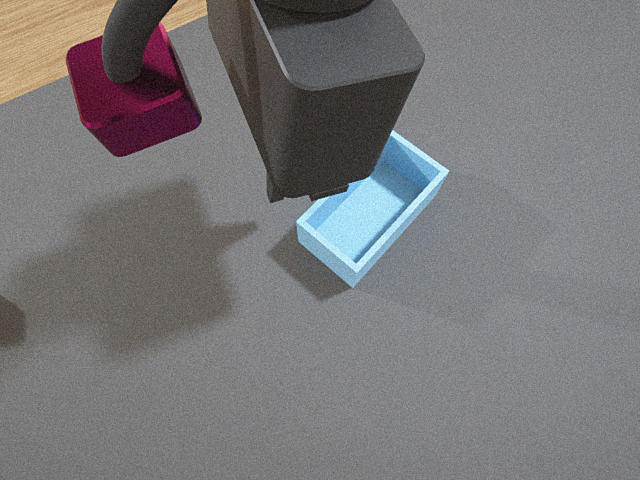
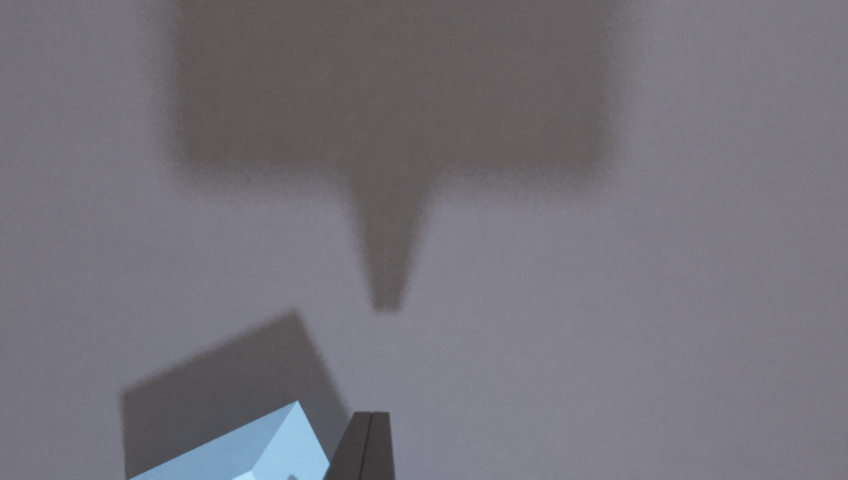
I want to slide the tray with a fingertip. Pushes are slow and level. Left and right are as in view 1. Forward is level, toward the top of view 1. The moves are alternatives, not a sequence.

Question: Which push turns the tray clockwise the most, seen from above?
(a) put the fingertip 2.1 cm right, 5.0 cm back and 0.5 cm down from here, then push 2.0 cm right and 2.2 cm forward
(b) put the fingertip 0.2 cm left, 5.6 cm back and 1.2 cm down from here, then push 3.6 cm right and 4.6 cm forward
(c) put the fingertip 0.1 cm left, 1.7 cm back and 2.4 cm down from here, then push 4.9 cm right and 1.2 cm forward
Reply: (b)

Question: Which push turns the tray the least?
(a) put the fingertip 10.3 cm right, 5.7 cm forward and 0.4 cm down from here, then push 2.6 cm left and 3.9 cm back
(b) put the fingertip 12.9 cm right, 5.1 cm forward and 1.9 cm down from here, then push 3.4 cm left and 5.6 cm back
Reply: (a)

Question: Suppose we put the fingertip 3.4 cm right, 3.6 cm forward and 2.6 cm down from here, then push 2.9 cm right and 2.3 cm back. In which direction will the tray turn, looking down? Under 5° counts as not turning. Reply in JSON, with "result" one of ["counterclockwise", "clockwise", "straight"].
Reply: {"result": "clockwise"}
